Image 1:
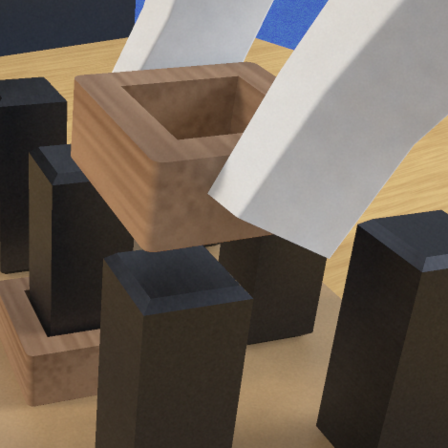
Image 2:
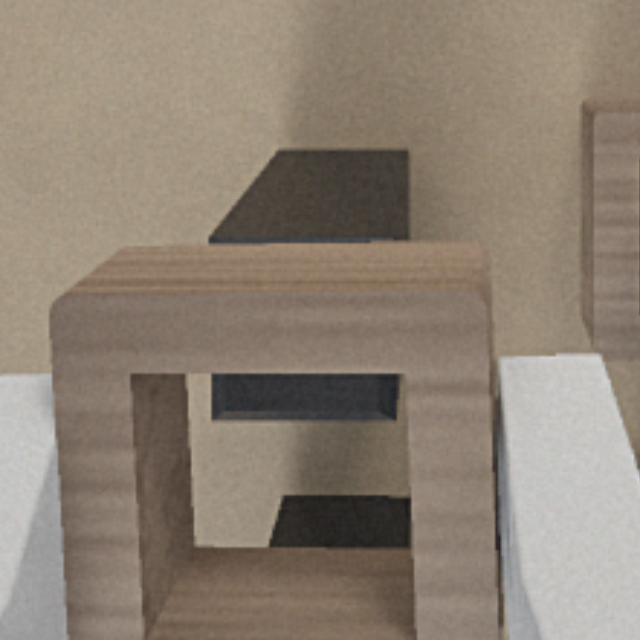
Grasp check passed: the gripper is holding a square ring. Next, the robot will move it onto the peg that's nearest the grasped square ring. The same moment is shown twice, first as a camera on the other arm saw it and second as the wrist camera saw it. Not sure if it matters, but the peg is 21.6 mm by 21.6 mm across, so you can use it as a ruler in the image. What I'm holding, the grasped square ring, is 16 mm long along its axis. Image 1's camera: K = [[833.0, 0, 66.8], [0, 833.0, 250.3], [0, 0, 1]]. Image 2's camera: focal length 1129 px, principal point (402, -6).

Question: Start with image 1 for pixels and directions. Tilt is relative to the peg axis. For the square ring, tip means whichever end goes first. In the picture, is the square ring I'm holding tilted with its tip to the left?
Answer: Yes

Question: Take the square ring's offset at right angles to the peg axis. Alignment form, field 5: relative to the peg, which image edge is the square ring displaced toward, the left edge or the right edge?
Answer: Right edge

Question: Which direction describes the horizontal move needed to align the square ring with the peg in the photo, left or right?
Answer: Left

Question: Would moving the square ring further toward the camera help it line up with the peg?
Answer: Yes

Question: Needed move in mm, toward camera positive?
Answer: 4.1 mm

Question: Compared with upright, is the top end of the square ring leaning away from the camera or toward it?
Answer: toward

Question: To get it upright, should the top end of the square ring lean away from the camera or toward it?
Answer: away

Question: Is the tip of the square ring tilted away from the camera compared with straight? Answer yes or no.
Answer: yes

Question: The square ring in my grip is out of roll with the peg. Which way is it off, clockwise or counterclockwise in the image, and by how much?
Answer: Counterclockwise, by 2°.
